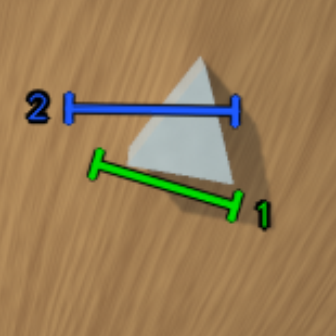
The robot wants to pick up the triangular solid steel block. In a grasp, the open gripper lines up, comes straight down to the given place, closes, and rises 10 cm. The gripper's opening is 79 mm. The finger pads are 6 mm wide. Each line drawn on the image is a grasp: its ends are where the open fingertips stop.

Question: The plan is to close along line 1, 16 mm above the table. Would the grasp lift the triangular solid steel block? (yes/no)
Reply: no
